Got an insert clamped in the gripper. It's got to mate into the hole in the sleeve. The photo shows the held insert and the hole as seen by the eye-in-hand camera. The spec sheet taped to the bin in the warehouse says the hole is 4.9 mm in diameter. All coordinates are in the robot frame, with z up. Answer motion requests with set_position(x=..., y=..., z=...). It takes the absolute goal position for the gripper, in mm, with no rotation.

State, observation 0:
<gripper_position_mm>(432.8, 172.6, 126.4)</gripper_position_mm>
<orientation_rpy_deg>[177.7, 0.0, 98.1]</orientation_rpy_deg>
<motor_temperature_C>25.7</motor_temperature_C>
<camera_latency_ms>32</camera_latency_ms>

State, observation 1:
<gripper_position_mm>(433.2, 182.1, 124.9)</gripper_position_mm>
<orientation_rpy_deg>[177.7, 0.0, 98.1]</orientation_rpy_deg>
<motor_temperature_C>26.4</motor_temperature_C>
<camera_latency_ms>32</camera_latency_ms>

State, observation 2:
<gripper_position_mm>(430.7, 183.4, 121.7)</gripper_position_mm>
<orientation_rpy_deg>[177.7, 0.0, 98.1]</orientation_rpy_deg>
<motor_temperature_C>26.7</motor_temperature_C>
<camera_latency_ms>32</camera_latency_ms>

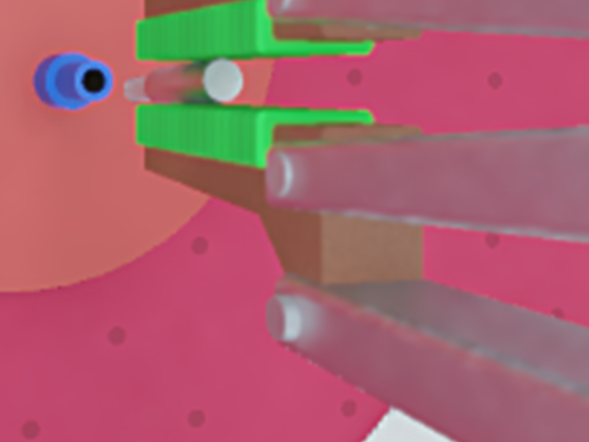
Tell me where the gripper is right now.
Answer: (430.7, 183.4, 121.7)

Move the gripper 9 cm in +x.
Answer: set_position(x=520.7, y=183.4, z=121.7)

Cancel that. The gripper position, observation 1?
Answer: (433.2, 182.1, 124.9)
